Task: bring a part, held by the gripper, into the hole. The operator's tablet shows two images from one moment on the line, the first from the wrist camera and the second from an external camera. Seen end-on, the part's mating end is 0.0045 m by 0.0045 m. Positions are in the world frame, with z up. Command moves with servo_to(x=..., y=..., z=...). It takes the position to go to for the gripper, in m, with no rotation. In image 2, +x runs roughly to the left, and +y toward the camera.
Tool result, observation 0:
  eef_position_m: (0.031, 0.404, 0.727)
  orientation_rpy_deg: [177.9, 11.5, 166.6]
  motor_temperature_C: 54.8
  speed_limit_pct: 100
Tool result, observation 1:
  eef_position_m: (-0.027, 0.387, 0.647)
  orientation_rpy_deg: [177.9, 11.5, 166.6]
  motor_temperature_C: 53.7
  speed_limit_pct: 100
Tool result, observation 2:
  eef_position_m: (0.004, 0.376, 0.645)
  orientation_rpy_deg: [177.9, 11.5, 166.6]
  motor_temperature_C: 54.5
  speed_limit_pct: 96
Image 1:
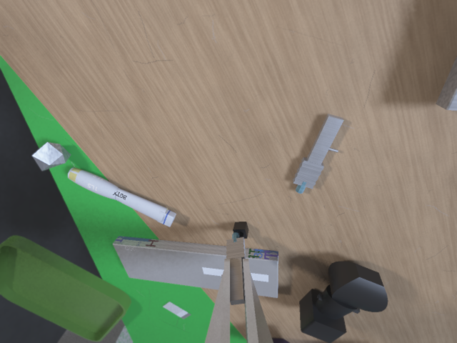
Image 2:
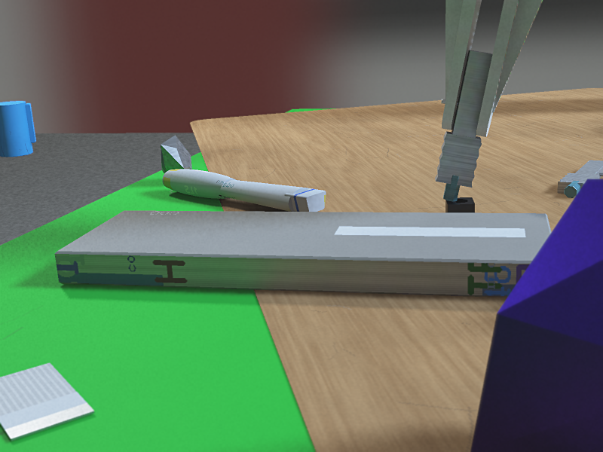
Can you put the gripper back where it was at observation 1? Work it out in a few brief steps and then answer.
Now at (0.004, 0.376, 0.645)
Move by (-0.031, 0.011, 0.002)
x: 0.004 - 0.031 = -0.027
y: 0.376 + 0.011 = 0.387
z: 0.645 + 0.002 = 0.647
So: servo_to(x=-0.027, y=0.387, z=0.647)
